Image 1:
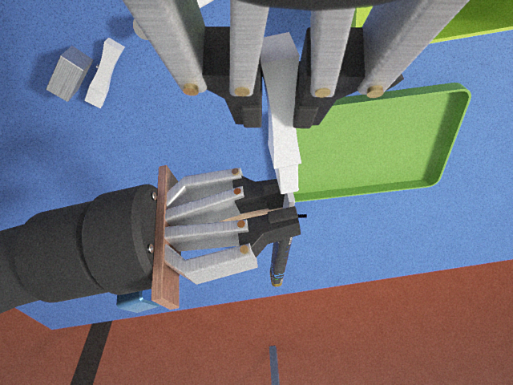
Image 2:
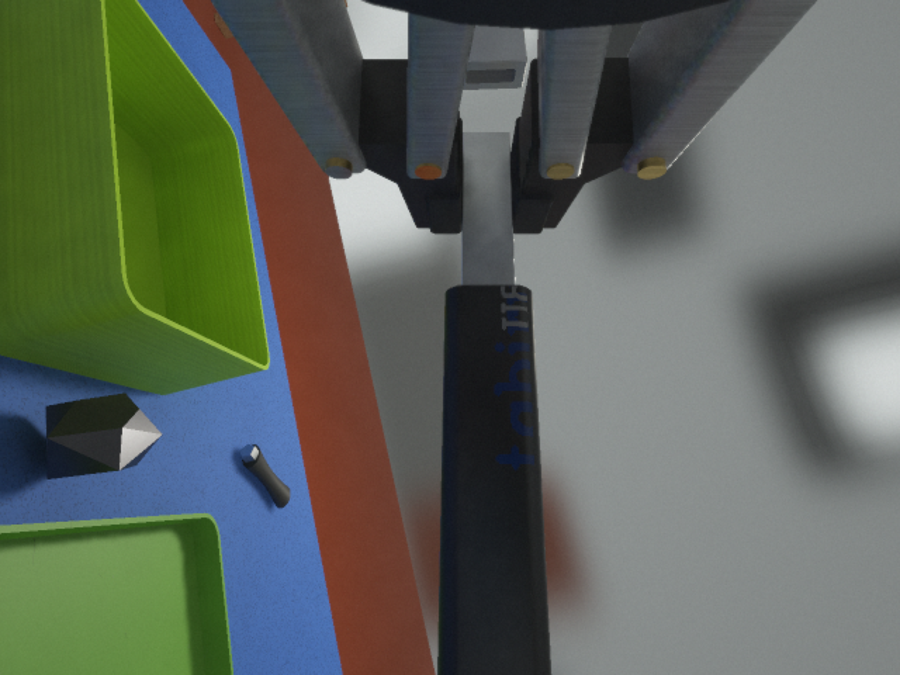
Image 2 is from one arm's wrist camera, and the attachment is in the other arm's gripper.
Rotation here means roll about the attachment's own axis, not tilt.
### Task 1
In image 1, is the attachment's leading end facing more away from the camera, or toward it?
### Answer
Away
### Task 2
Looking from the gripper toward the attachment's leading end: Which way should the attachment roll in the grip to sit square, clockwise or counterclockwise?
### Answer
Clockwise
